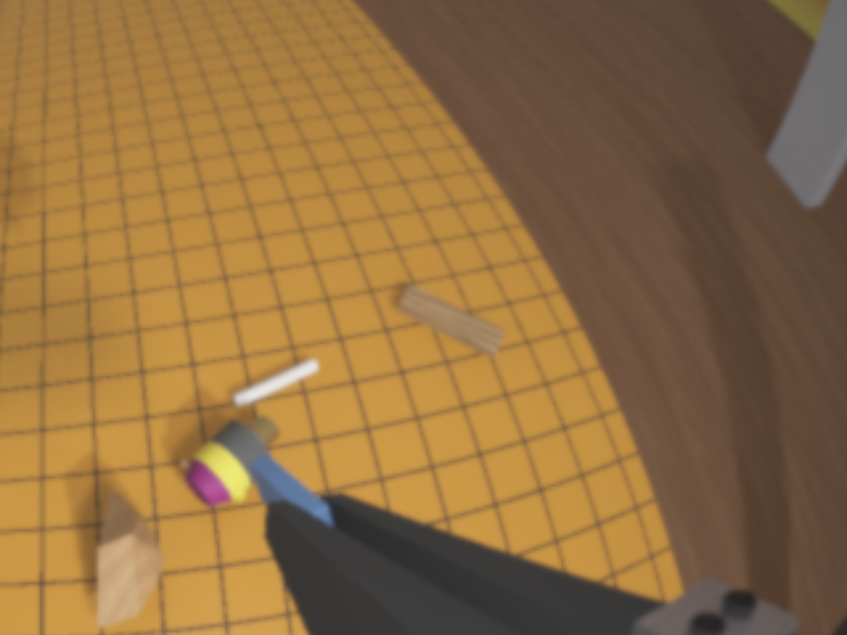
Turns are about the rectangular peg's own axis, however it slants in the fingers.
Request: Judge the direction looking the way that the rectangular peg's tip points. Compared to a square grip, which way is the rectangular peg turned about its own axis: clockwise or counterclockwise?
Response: counterclockwise

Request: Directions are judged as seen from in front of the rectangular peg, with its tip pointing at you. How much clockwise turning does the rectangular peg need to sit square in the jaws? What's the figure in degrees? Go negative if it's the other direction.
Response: -18.3
